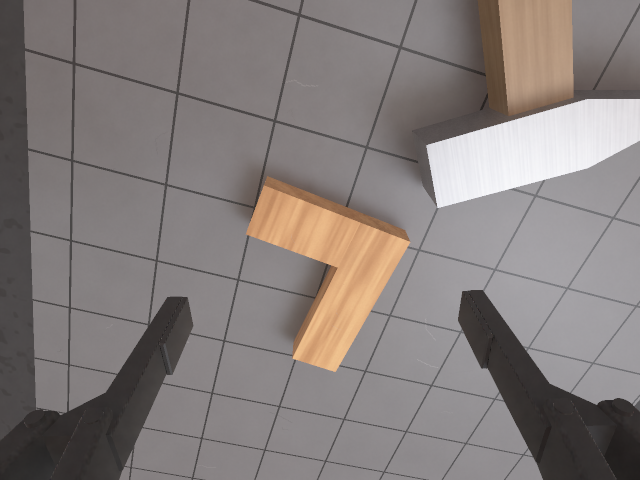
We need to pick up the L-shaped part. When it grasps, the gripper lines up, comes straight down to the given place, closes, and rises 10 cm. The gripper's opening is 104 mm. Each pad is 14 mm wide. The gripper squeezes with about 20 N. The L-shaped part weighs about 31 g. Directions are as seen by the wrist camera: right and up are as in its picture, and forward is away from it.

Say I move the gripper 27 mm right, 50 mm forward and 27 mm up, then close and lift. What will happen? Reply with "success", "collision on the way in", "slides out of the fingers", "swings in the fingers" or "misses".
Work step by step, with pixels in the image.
Open fingertips: (275, 241) and (479, 236)
Their height above the table: 5 mm
Way in: a finger hits the L-shaped part at (272, 237).
Answer: collision on the way in

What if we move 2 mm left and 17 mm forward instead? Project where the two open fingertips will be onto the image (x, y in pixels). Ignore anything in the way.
(199, 304) and (441, 299)

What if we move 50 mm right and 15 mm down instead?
(319, 350) and (588, 344)

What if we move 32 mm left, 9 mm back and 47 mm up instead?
(96, 186) and (380, 179)

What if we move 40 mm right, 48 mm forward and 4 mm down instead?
(300, 302) and (507, 297)
